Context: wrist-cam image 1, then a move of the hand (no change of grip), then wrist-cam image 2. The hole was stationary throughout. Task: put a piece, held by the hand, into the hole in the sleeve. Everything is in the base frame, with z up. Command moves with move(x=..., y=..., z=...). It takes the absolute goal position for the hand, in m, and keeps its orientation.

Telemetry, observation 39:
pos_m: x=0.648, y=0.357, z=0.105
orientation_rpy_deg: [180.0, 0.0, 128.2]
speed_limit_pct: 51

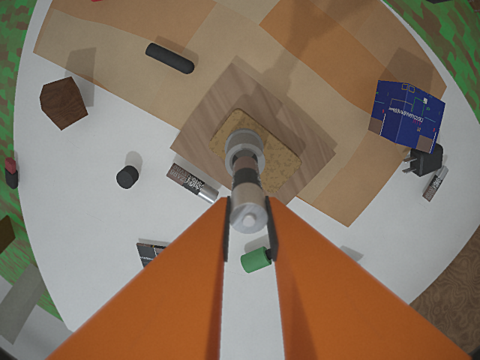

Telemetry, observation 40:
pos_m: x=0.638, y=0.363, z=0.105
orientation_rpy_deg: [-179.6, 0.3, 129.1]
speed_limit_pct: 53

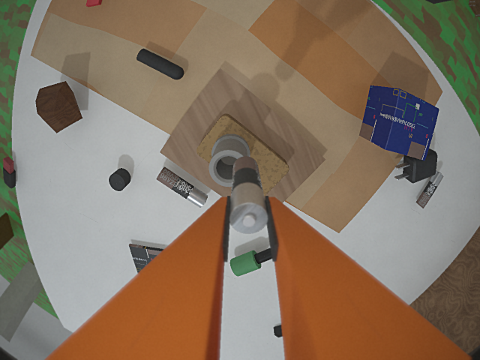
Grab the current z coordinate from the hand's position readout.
0.105 m
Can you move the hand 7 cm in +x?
move(x=0.708, y=0.363, z=0.105)
